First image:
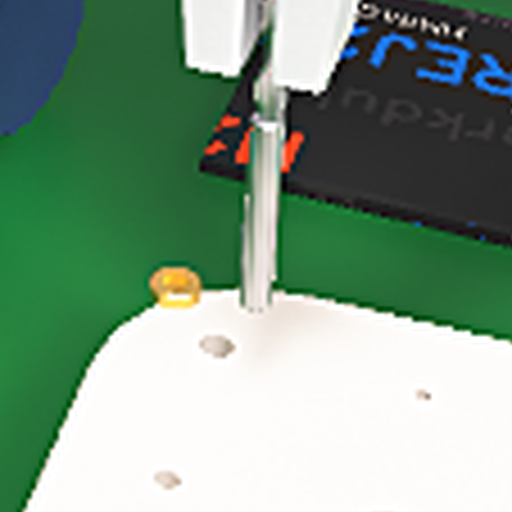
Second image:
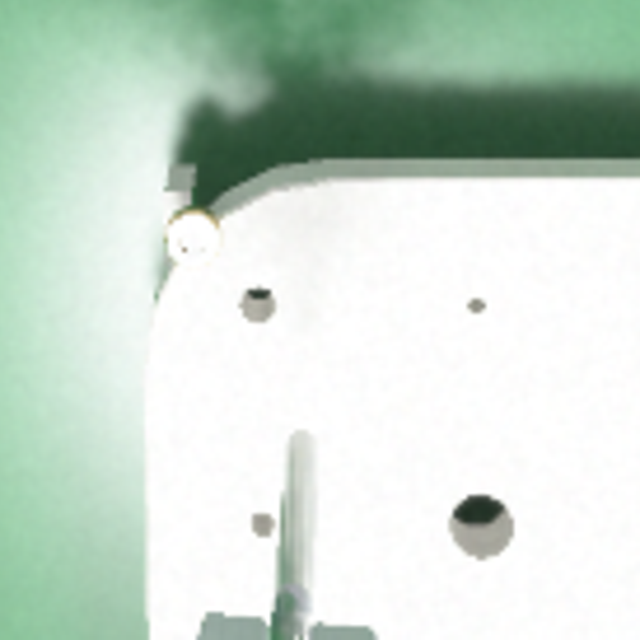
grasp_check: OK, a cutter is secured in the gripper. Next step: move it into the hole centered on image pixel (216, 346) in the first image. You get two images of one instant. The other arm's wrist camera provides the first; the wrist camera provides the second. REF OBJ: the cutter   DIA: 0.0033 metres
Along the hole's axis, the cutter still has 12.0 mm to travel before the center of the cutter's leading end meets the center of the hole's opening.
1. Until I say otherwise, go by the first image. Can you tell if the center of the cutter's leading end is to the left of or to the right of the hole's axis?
Right
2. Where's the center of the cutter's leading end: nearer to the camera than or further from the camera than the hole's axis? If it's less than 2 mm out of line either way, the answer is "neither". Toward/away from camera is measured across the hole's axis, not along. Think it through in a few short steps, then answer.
The first image: leading end at (254, 304), hole at (216, 346)
The second image: leading end at (303, 445), hole at (258, 305)
Let g be the gap along the axis, d the offset away from the first image's camera, and s the offset to the right in the first image
s ≈ 3.3 mm
In the first image it looks 4.7 mm out along the axis: 0.79 g + 0.61 d - 0.01 s = 4.7
In the second image it looks 11.5 mm out along the axis: 0.43 g - 0.89 d - 0.19 s = 11.5
Solving: g = 12.0 mm, d = -7.8 mm
=> Nearer
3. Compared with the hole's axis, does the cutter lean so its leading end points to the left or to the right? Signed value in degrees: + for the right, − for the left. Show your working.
Leading end at (254, 304)
20 mm back along its center line: (267, 138)
If it were straight, that would be at (276, 138)
The difference has a component of 9.3 px to the left
At about 10.34 px/mm, that's 9.3 / 10.34 = 0.9 mm
Its back end leans asin(0.9 / 20) = 3° that way, so its leading end points to the right
=> 3
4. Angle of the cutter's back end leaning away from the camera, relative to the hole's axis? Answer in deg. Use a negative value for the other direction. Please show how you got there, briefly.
Leading end at (254, 304)
20 mm back along its center line: (267, 138)
If it were straight, that would be at (276, 138)
The difference has a component of 1.4 px nearer to the camera
At about 5.55 px/mm, that's 1.4 / 5.55 = 0.3 mm
Its back end leans asin(0.3 / 20) = 1° that way, so its leading end points further from the camera
=> -1
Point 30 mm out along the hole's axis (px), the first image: (246, 108)
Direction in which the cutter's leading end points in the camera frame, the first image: [-0.02, 0.90, 0.44]
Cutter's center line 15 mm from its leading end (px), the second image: (296, 547)
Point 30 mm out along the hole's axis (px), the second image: (249, 475)
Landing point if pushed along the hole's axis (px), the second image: (302, 378)
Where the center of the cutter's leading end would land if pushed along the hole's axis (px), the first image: (241, 398)
